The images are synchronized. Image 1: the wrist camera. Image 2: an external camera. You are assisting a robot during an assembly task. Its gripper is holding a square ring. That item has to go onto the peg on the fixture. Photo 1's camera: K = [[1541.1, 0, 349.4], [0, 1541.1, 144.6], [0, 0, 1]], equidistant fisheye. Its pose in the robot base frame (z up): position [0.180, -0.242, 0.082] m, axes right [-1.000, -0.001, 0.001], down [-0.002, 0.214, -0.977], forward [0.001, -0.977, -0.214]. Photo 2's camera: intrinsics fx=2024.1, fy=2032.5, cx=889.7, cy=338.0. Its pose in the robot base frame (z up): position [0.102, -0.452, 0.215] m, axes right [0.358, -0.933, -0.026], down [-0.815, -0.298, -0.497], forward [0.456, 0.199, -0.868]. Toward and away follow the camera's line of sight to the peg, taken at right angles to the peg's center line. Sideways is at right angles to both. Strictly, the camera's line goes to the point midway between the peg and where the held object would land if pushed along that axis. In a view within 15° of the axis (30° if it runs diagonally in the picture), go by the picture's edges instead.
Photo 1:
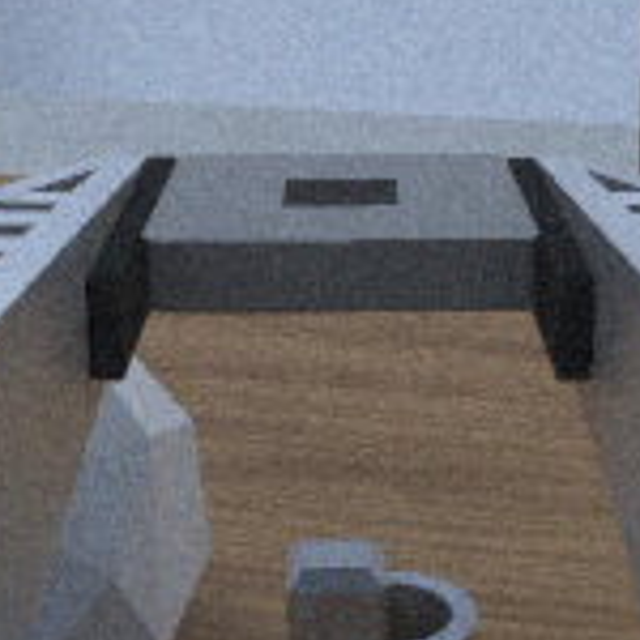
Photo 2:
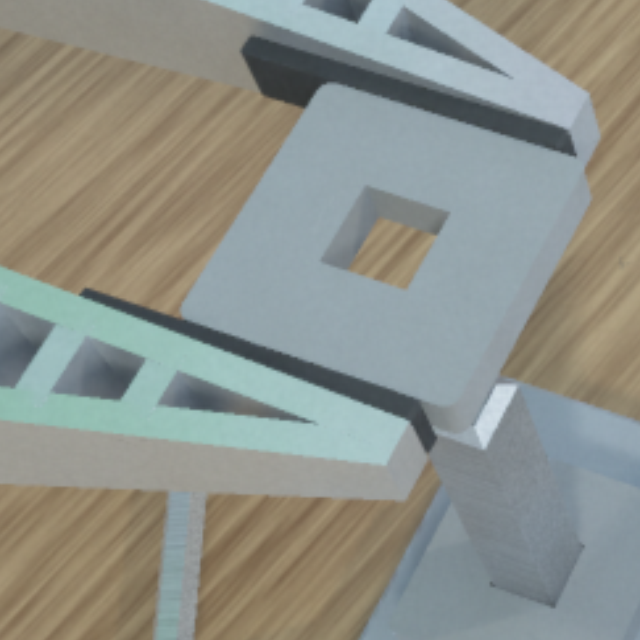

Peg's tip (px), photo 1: (336, 552)
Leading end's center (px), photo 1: (341, 258)
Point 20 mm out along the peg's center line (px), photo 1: (336, 342)
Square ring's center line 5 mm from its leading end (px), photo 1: (340, 199)
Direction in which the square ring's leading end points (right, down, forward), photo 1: [0.00, 0.98, 0.21]
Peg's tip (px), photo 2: (463, 398)
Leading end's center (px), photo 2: (398, 268)
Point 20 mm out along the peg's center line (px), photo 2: (422, 305)
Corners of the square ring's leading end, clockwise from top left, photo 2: (338, 112), (596, 193), (465, 438), (193, 345)
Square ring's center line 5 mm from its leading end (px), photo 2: (387, 240)
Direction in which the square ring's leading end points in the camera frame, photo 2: [0.02, 0.50, 0.87]
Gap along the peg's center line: 27.6 mm
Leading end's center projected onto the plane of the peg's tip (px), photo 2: (458, 400)
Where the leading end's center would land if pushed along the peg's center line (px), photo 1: (341, 555)

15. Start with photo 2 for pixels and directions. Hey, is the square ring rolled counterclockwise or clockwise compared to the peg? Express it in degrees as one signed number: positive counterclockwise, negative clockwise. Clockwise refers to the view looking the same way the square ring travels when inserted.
0

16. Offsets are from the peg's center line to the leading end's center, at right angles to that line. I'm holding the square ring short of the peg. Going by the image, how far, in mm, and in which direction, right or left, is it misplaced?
0.6 mm, left

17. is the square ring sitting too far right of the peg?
no

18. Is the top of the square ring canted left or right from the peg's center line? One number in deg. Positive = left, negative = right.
0

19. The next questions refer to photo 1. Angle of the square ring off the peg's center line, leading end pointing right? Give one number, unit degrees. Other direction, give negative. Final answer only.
0

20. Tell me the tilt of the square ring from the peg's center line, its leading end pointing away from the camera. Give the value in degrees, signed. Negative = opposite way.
0
